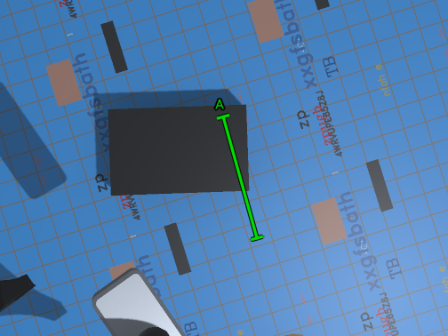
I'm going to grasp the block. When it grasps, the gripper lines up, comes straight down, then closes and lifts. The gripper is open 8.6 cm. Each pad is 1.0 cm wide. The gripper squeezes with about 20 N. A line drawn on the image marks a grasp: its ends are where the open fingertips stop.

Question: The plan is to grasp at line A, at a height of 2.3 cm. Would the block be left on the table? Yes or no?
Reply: Yes
